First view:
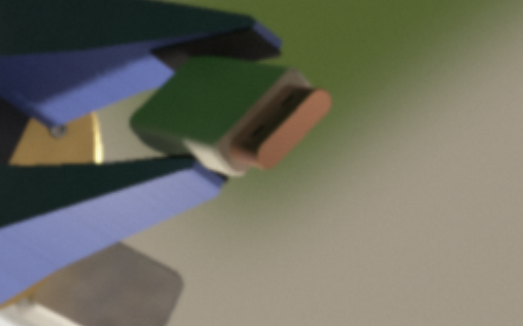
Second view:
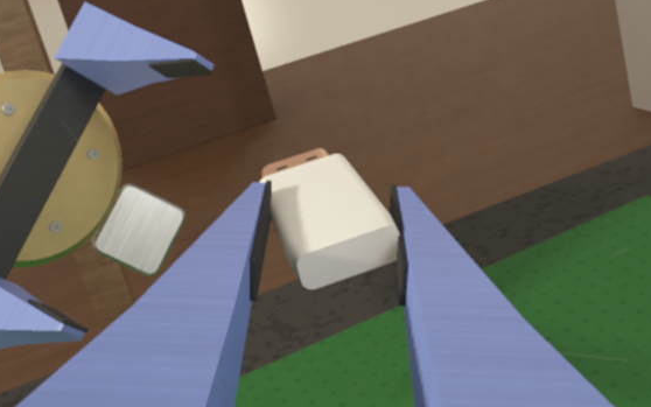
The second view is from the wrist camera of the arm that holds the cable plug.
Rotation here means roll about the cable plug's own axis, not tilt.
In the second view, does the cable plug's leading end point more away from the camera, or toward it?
away
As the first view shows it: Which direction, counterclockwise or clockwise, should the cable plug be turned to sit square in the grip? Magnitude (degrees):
15 degrees counterclockwise
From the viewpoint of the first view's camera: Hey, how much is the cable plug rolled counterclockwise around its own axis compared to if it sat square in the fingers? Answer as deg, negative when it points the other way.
-15
